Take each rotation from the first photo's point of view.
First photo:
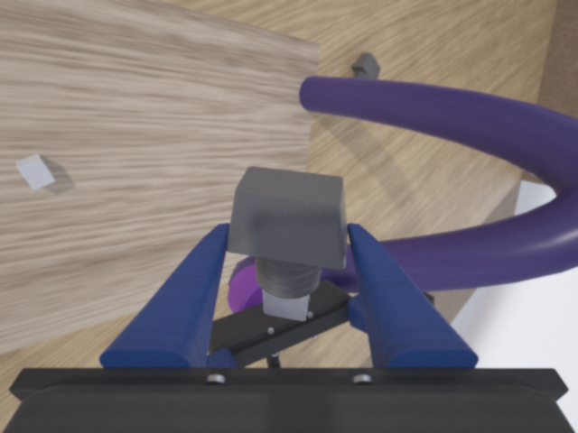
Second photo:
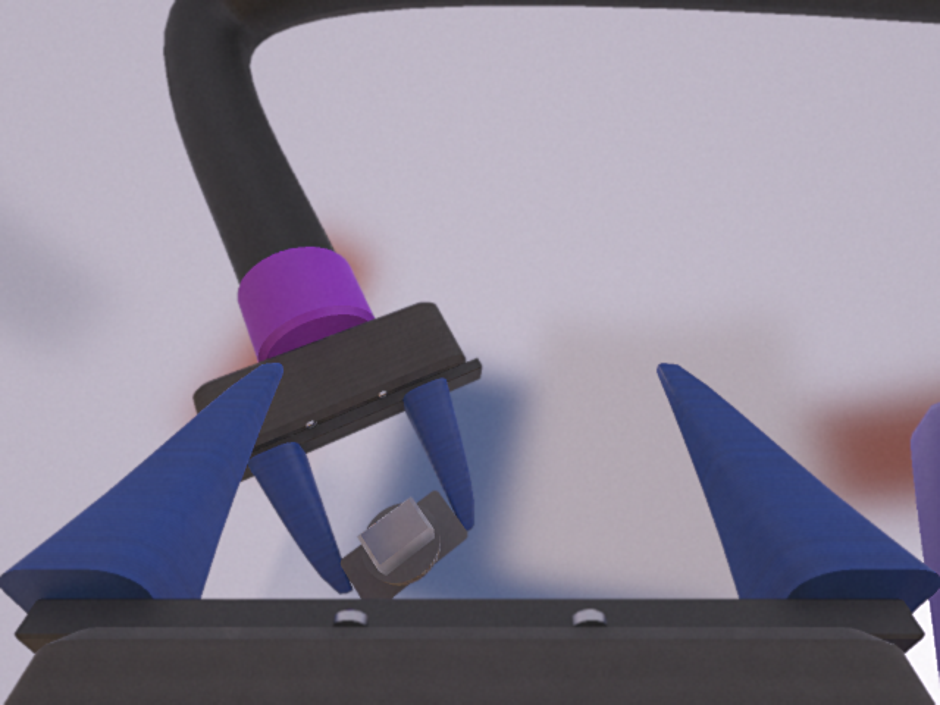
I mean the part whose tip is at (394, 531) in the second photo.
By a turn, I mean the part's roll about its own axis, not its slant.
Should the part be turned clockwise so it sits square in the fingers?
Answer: no

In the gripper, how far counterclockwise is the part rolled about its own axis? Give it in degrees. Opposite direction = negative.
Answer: -11
